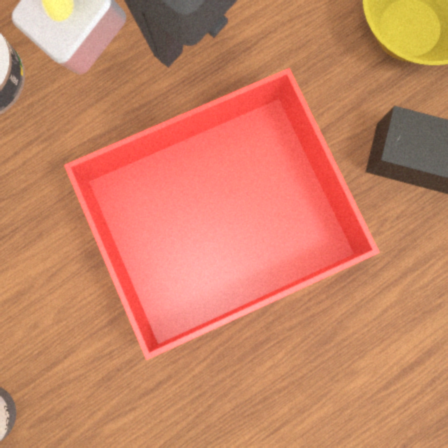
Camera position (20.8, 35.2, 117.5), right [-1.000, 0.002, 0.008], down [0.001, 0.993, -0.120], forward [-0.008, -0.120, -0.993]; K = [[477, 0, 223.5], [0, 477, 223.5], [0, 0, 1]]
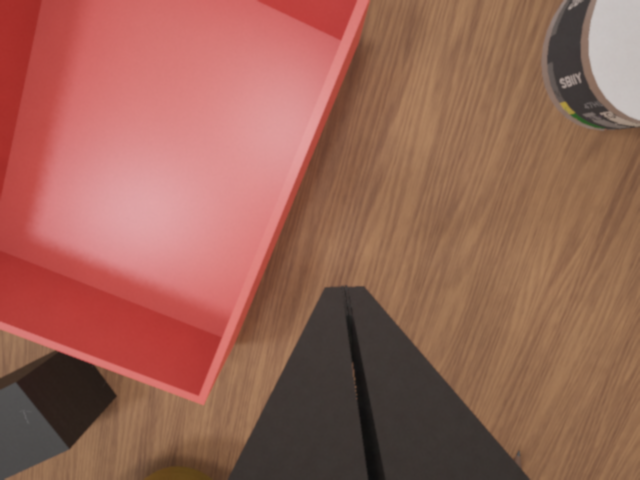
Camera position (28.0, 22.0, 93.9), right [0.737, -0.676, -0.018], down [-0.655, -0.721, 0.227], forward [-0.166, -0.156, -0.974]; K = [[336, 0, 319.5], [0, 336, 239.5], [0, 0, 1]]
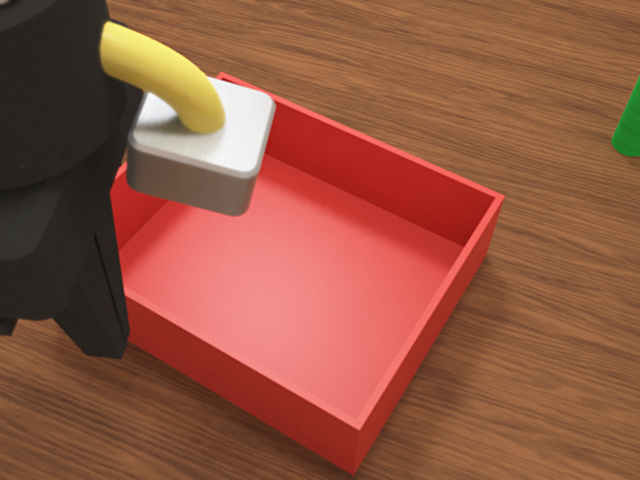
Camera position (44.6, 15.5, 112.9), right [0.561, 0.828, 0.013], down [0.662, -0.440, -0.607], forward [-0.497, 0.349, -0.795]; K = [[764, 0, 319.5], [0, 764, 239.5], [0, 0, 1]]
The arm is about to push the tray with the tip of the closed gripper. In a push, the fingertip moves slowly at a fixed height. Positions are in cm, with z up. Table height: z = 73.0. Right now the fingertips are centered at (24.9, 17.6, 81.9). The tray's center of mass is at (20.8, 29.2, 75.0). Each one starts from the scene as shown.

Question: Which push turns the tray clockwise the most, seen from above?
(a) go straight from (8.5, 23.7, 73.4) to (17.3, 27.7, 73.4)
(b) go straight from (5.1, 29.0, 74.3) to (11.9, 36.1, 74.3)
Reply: (b)

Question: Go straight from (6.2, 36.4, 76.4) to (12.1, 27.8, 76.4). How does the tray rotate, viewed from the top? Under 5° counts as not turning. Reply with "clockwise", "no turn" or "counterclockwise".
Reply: counterclockwise

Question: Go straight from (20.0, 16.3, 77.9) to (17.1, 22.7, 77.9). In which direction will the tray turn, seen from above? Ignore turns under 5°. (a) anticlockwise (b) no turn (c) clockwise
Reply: c

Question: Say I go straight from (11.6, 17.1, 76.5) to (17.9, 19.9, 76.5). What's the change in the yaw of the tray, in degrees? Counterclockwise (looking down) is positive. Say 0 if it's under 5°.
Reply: 13
